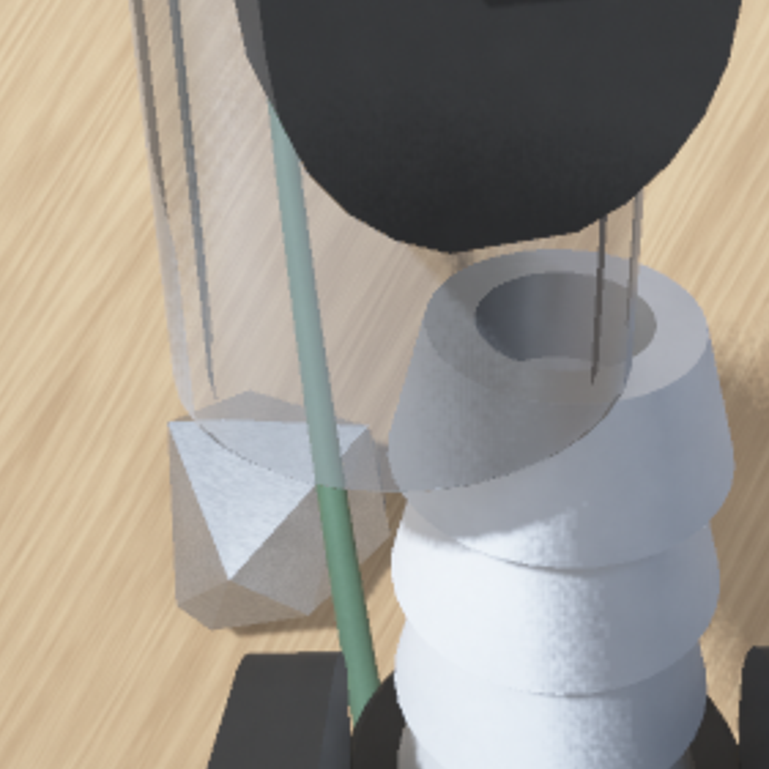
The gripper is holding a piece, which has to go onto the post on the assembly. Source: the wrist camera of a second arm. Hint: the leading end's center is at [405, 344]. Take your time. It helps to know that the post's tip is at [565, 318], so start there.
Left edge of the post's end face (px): [424, 316]
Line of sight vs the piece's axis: 56 deg
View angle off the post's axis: 58 deg
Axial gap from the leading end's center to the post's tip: 0.2 mm
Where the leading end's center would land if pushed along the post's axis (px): [405, 347]
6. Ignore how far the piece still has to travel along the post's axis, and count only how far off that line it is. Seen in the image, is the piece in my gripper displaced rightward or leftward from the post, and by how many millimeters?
Leftward, 7.2 mm
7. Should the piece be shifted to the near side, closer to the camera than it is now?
No
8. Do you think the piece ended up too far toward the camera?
Yes
